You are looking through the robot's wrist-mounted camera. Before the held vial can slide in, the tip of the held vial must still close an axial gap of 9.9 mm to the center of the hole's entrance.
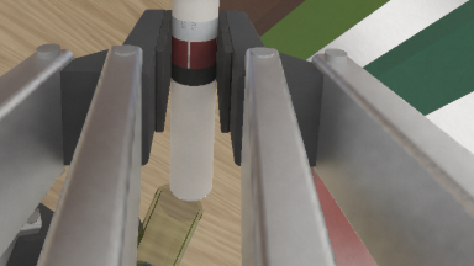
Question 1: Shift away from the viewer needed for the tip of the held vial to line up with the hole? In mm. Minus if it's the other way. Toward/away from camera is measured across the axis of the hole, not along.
4
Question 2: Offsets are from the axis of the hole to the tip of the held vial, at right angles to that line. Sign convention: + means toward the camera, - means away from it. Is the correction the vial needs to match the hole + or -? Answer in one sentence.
The correction is -.
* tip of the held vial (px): (190, 187)
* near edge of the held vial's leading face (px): (185, 201)
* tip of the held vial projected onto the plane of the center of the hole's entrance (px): (179, 213)
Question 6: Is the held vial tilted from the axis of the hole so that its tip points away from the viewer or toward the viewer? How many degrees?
5° away
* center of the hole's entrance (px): (178, 203)
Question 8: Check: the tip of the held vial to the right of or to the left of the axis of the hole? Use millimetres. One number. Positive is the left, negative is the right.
-1
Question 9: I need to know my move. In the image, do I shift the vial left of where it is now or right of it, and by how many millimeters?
Left of it, 1 mm
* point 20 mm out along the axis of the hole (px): (202, 151)
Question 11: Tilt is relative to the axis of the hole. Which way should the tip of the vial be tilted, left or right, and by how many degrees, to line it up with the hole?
Left, 20 degrees
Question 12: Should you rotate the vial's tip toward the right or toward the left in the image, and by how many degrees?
Toward the left, 20°
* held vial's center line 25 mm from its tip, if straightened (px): (221, 118)
